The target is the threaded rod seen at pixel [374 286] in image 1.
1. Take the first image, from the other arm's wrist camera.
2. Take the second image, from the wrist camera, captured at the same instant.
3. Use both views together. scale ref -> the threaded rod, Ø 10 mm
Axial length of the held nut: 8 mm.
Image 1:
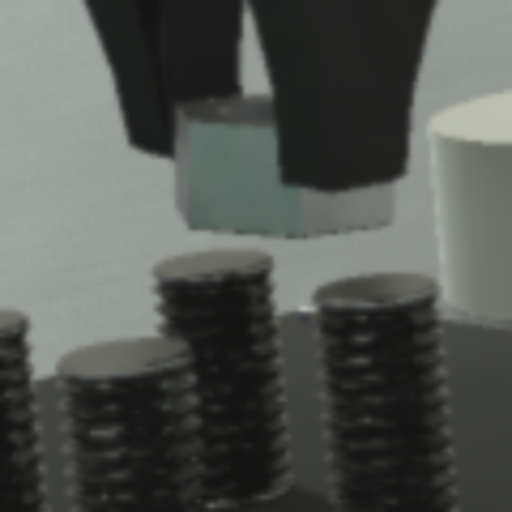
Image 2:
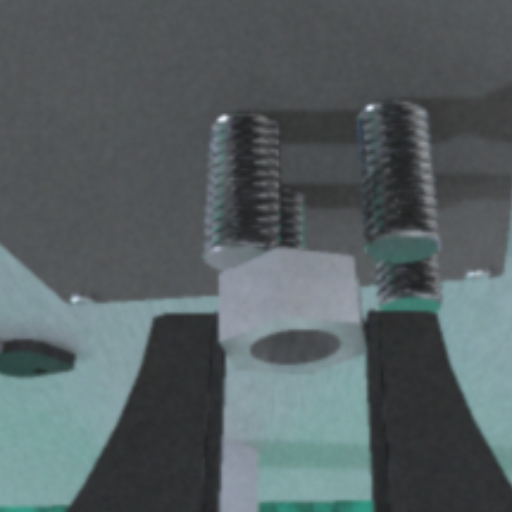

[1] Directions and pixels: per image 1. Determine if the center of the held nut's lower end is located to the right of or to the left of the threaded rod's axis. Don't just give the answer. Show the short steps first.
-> Leading end at [283, 217], threaded rod at [374, 286]
Gap along the axis ≈ 3.7 mm
Pushed straight on, it lands at [287, 263]
Its miss has a component of 84.5 px to the left
Scale that way ≈ 13.01 px/mm
Offset = 84.5 / 13.01 = 6.5 mm
Answer: left

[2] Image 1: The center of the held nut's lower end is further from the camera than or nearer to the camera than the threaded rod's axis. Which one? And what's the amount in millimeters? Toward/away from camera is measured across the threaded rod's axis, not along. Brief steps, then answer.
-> Image 1: leading end at [283, 217], threaded rod at [374, 286]
Image 2: leading end at [291, 279], threaded rod at [402, 249]
Let g be the gap along the axis, d the offset away from image 1's camera, and s the offset to the right in image 1
s ≈ -6.5 mm
In image 1 it looks 6.2 mm out along the axis: 0.98 g + 0.2 d = 6.2
In image 2 it looks -13.8 mm across the axis (right is positive): -0.81 d + 0.59 s = -13.8
Solving: g = 3.8 mm, d = 12.3 mm
Answer: further, 12.3 mm

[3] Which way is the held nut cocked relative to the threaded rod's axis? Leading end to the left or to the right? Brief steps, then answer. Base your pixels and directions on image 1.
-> Leading end at [283, 217]
10 mm back along its center line: [286, 92]
If it were straight, that would be at [271, 92]
The difference has a component of 14.3 px to the right
At about 12.85 px/mm, that's 14.3 / 12.85 = 1.1 mm
Its back end leans asin(1.1 / 10) = 6° that way, so its leading end points to the left
Answer: left
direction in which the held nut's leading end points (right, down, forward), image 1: [-0.04, 0.99, 0.10]
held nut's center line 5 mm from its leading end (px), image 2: [294, 318]
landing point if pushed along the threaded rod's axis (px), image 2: [291, 249]

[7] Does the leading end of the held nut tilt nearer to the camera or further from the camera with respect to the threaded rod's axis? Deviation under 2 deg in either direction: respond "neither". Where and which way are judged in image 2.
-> further

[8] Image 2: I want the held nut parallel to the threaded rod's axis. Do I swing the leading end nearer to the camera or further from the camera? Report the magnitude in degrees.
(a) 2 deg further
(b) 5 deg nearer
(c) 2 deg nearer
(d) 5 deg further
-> b
